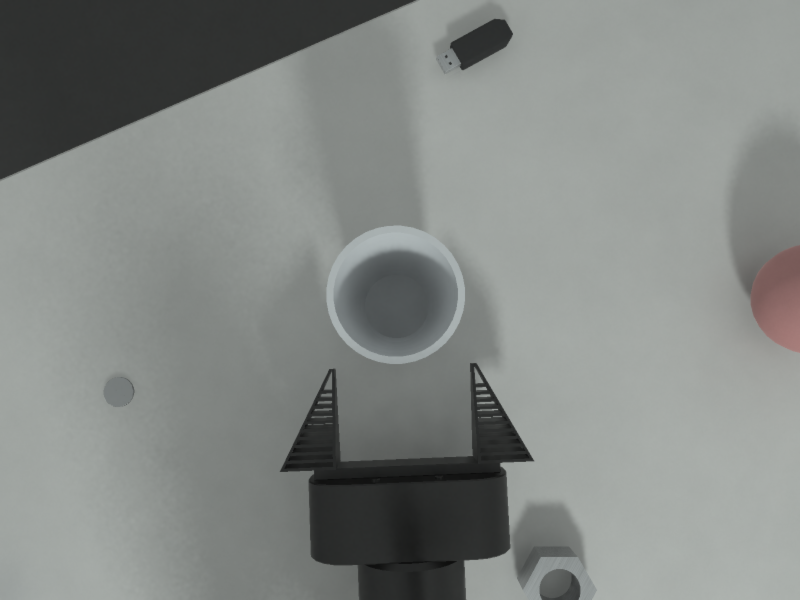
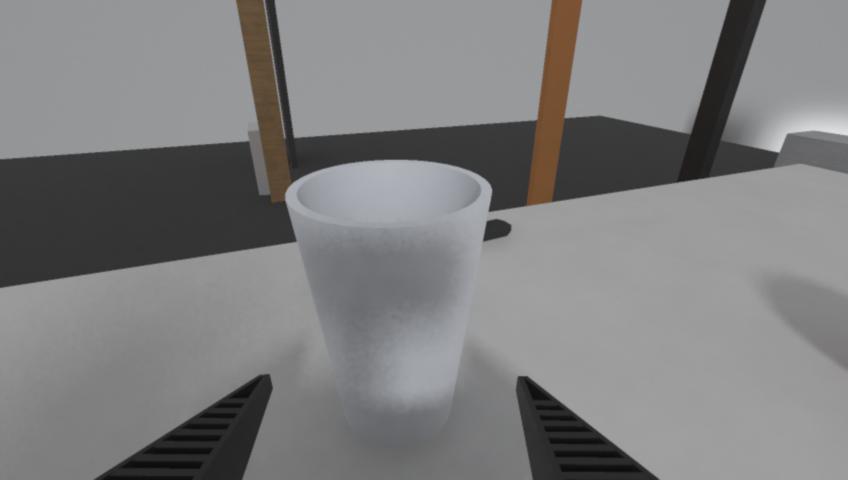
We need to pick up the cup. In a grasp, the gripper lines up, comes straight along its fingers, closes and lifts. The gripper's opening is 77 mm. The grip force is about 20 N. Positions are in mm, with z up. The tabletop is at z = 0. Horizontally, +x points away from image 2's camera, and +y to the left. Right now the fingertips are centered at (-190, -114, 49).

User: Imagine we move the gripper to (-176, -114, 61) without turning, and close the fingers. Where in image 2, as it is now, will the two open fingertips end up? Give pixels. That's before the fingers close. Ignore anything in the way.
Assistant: (283, 321) and (513, 322)

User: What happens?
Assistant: It slips out as the fingers close.
